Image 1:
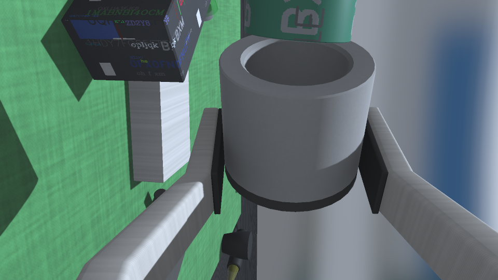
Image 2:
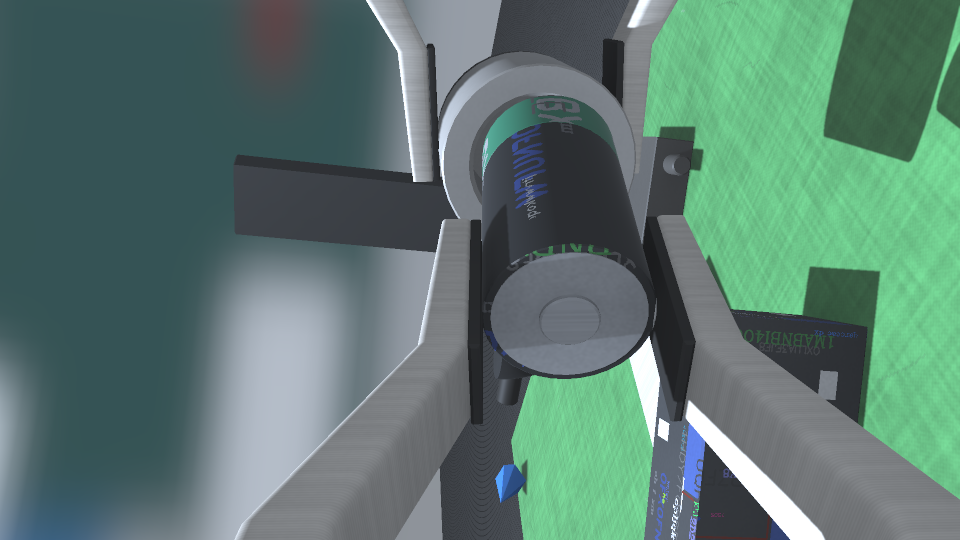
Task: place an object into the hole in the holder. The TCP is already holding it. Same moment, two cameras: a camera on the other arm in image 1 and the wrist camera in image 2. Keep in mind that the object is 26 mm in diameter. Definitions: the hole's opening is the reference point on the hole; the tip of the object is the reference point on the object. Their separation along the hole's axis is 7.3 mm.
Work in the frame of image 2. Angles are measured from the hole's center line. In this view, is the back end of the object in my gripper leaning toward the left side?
Yes
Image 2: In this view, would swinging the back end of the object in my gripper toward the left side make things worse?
Yes
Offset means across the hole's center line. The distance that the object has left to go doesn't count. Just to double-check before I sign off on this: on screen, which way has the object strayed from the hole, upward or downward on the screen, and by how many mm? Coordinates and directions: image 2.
Upward, 3.3 mm
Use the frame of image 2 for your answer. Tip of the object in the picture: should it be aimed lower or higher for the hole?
lower
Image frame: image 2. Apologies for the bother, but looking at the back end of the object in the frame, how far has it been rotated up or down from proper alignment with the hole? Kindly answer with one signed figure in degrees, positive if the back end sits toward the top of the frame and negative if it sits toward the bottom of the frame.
-17°
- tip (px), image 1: (296, 37)
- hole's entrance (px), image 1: (296, 58)
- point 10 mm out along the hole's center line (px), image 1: (298, 21)
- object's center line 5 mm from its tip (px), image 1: (299, 15)
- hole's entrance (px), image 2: (539, 164)
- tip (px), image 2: (548, 155)
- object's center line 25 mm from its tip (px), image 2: (557, 224)
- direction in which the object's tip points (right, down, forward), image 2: [0.00, -0.59, 0.80]
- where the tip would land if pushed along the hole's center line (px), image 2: (542, 148)
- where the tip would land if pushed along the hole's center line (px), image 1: (295, 64)
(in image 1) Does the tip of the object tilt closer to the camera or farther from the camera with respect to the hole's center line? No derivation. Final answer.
closer
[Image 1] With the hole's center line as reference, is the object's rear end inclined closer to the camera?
no
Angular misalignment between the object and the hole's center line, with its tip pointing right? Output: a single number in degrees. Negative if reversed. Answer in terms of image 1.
-3
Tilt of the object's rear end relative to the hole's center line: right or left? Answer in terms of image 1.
right
